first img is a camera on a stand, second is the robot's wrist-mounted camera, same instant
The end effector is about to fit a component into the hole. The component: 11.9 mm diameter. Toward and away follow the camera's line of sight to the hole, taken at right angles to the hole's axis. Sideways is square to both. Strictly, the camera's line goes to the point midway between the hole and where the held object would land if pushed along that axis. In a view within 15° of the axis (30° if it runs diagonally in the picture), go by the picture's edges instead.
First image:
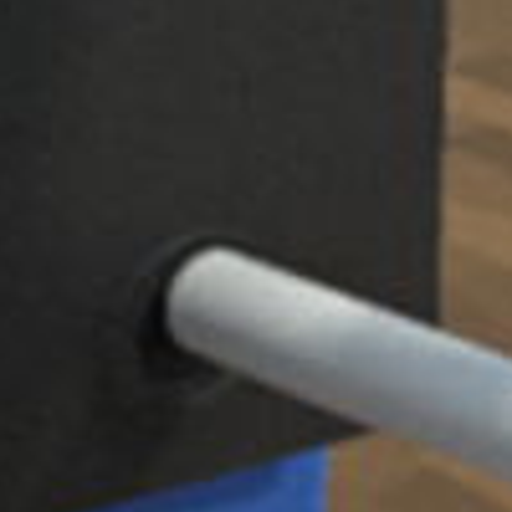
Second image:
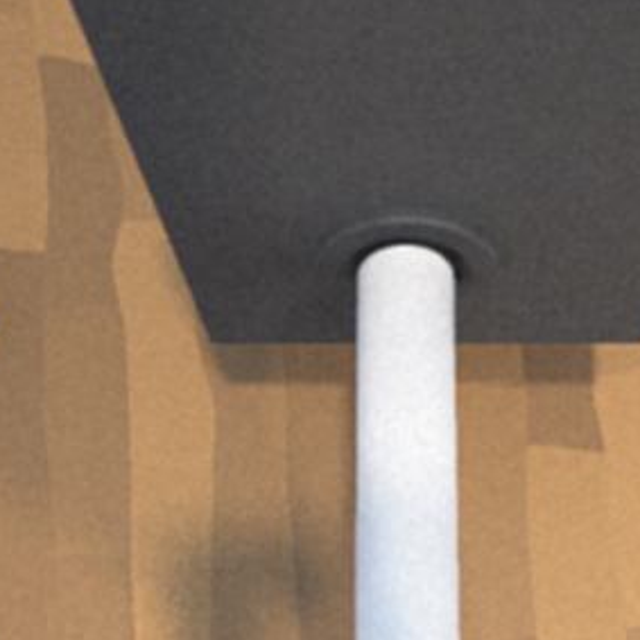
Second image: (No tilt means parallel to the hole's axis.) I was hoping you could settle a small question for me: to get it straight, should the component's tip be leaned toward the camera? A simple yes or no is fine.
Yes
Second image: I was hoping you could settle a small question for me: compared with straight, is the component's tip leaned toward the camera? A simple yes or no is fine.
No
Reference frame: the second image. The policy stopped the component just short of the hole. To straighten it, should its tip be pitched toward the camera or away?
Its tip should be pitched toward the camera.
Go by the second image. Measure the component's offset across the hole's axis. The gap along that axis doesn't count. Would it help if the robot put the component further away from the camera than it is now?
Yes
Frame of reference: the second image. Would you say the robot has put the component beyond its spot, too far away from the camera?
No
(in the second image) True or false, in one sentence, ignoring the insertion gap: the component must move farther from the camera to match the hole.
True, it must move farther from the camera.
